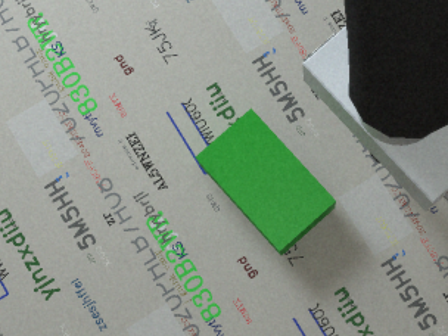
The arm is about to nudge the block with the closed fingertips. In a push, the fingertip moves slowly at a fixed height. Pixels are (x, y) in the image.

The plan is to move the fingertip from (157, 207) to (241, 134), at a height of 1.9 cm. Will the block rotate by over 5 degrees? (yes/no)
yes
